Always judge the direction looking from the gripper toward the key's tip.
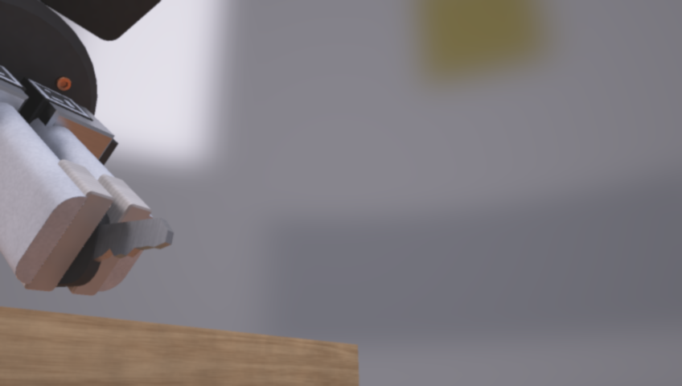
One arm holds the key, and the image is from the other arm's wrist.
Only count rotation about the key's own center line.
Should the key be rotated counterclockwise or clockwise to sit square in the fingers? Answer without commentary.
Clockwise
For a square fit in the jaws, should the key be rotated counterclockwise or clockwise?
Clockwise
